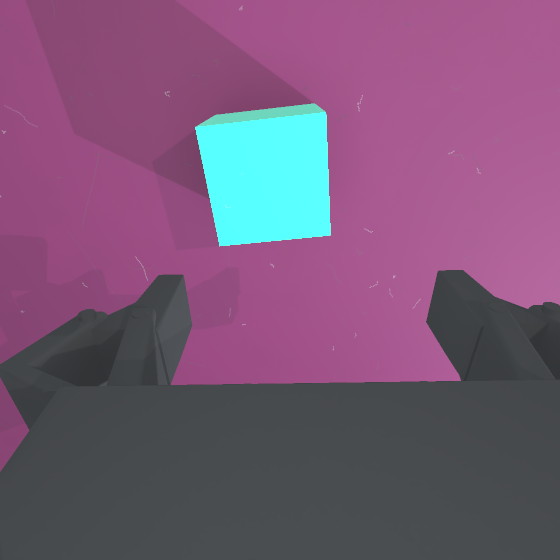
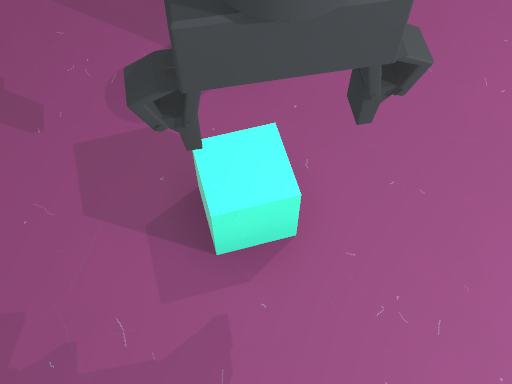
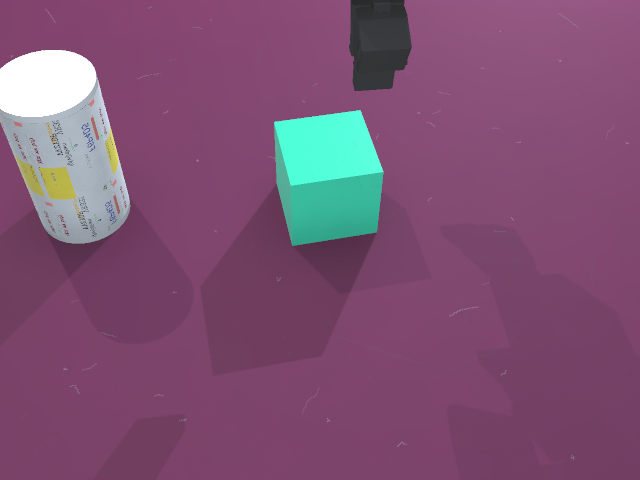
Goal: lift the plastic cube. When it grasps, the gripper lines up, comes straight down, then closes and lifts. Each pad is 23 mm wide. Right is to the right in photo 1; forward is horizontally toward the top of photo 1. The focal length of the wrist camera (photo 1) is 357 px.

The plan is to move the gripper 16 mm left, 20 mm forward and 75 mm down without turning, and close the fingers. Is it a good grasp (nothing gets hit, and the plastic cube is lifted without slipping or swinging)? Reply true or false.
false

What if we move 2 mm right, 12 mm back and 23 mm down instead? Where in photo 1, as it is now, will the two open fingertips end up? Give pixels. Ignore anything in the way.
(208, 294) and (411, 291)

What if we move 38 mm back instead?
(199, 378) and (412, 375)

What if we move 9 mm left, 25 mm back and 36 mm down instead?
(191, 304) and (374, 301)

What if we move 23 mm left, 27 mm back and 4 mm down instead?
(142, 352) and (357, 349)

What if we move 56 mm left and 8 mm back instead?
(42, 319) and (278, 315)

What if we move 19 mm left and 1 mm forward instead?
(137, 299) and (381, 295)

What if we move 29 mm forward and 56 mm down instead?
(207, 182) and (399, 179)

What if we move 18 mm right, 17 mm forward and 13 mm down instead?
(237, 244) and (475, 240)
